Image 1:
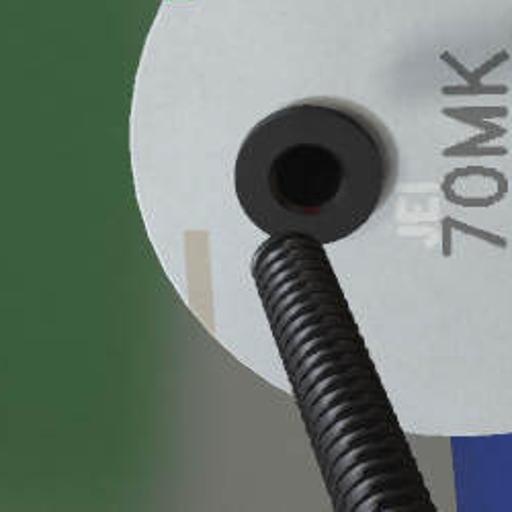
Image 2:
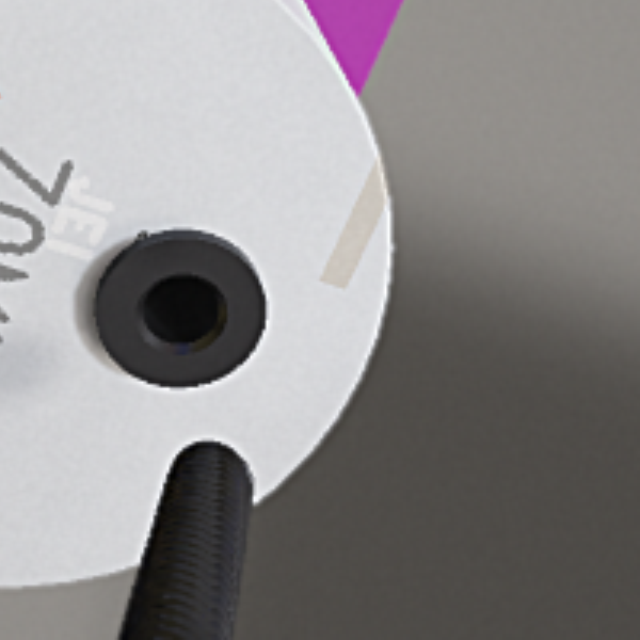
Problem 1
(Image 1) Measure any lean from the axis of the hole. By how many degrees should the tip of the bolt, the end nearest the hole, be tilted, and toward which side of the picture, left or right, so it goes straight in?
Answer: 19.6° to the right
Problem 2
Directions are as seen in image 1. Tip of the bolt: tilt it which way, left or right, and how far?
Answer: 19.6° to the right
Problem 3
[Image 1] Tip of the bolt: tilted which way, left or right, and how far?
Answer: 19.6° to the left
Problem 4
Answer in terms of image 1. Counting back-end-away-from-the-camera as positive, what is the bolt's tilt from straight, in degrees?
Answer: 9.5 degrees
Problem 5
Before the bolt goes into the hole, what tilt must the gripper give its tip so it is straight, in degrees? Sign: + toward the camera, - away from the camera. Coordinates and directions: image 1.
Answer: -9.5°
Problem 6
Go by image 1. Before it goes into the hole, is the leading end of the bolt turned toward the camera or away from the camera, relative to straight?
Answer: toward
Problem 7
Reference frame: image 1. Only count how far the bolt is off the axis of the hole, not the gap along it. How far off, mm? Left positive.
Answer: 1.4 mm
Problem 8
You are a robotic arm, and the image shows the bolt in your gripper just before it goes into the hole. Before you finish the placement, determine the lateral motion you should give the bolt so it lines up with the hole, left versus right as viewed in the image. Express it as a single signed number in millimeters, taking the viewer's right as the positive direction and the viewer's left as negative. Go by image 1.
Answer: +1.4 mm
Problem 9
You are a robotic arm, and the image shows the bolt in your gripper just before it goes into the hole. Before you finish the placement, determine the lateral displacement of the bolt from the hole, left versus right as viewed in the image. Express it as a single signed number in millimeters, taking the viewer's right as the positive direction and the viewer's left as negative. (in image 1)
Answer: -1.4 mm
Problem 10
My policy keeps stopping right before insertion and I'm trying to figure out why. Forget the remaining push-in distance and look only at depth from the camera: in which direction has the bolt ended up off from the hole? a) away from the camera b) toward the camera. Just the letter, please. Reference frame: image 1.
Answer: b
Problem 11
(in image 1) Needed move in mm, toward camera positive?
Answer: -2.5 mm
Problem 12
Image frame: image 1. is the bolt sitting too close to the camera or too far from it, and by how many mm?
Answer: too close to the camera, 2.5 mm
